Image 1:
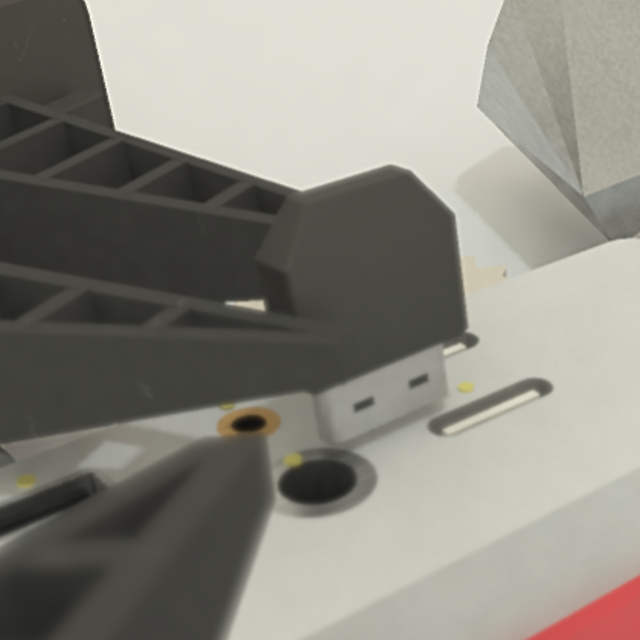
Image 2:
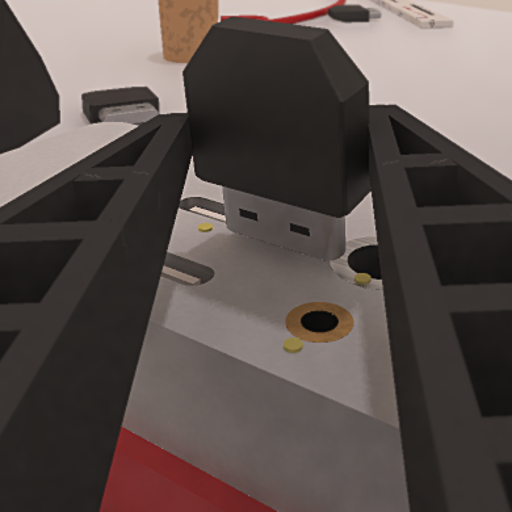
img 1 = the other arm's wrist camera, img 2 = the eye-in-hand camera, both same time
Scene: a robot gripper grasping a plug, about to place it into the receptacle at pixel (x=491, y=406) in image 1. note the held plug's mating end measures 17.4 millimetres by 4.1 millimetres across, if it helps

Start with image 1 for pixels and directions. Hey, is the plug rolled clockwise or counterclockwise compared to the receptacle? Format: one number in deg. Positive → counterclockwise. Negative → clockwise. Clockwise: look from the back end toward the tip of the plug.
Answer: 1
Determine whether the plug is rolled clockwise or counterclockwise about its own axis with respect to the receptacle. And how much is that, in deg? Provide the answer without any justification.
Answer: 1° counterclockwise
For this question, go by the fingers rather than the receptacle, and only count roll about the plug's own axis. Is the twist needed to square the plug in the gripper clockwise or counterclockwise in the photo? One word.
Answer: counterclockwise
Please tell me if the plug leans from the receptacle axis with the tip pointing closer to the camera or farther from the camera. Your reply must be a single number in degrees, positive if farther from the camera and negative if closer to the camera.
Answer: -6
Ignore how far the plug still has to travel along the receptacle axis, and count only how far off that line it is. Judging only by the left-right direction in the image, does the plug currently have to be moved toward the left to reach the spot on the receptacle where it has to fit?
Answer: No
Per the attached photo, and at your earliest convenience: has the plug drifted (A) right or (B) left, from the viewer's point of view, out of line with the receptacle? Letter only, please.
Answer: B
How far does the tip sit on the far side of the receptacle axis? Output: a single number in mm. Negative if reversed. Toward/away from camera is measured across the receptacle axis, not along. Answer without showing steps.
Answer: -3.5
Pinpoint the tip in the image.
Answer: [385, 415]
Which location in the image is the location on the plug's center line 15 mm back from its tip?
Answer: [367, 297]
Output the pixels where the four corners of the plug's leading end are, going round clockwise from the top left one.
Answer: [313, 436], [434, 384], [454, 394], [332, 448]
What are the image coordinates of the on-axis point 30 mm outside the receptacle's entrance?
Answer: [486, 175]
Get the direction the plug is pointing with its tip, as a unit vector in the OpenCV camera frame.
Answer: [0.06, 0.90, 0.43]
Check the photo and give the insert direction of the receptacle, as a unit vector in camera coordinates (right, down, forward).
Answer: [-0.02, 0.86, 0.51]
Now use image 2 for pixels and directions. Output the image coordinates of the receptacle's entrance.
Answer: [229, 214]
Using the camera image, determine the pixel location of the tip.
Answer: [284, 238]
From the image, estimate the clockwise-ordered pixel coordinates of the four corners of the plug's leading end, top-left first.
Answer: [221, 229], [239, 214], [351, 247], [335, 265]
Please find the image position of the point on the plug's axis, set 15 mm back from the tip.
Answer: [276, 133]
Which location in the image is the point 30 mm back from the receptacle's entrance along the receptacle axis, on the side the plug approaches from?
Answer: [225, 6]
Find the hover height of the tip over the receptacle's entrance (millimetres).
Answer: 1.7
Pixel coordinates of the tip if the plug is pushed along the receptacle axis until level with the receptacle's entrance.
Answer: [284, 250]
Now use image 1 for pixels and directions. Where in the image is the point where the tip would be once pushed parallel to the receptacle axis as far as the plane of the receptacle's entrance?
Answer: [386, 427]
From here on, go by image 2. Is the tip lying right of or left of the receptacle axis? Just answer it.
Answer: right
